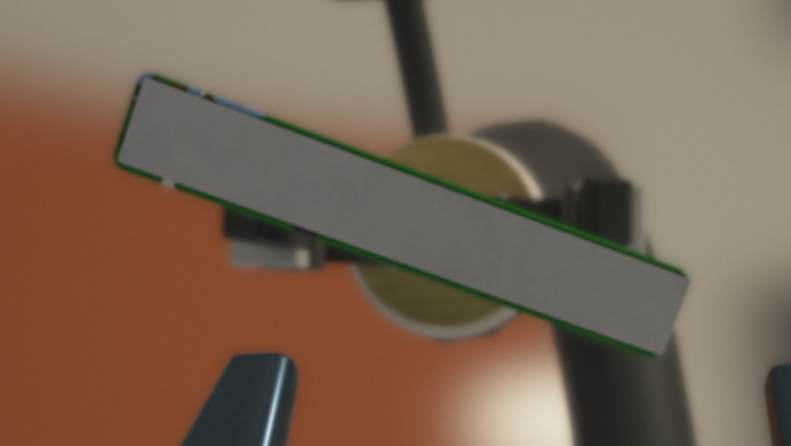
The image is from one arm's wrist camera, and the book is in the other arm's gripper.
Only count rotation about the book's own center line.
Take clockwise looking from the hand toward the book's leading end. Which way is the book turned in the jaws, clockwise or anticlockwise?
Anticlockwise
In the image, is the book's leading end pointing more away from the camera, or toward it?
Toward
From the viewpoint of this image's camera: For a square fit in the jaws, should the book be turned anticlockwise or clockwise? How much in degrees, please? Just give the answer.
Anticlockwise, 19 deg
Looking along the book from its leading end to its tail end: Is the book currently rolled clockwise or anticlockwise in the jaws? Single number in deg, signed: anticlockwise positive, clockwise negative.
-19
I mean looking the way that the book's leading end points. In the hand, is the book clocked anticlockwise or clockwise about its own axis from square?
Anticlockwise
